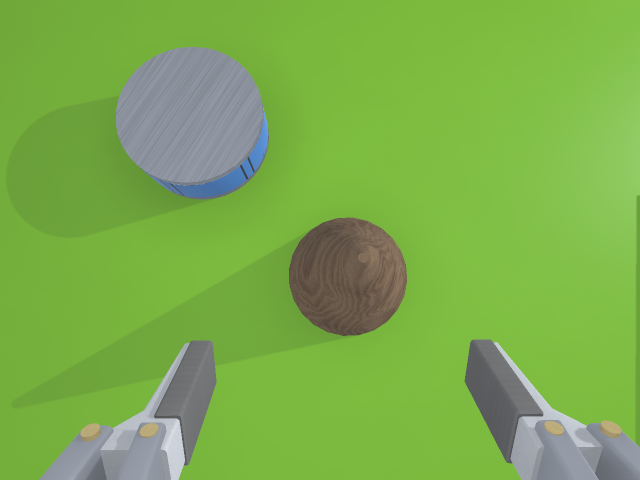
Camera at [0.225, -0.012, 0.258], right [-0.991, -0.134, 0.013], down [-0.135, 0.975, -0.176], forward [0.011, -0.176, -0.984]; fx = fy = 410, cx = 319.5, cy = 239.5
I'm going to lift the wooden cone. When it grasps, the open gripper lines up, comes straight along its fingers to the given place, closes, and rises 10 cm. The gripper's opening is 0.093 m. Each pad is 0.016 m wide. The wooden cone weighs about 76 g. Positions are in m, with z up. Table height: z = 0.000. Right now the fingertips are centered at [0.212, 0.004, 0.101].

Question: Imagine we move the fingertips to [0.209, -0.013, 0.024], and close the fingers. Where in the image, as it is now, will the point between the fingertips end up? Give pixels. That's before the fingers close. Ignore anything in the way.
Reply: [341, 313]

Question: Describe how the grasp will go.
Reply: It slips out as the fingers close.

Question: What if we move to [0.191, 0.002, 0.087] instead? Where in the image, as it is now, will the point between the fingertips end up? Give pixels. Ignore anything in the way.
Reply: [393, 358]

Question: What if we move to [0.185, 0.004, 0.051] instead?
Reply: [391, 357]
